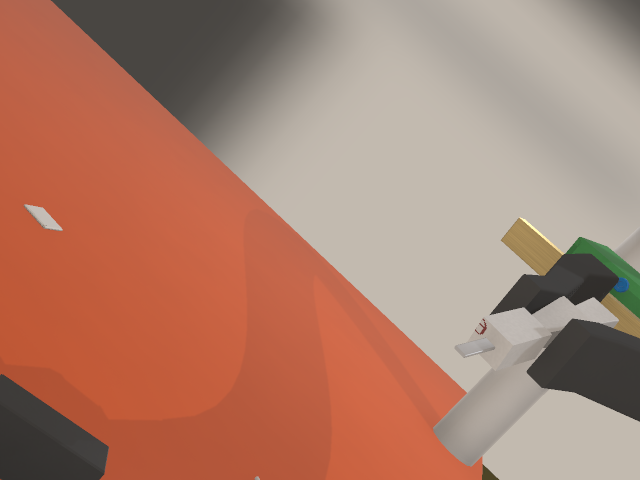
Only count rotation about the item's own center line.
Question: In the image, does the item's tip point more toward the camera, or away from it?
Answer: Toward

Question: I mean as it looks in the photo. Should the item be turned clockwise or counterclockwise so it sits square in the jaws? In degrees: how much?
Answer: 0 degrees
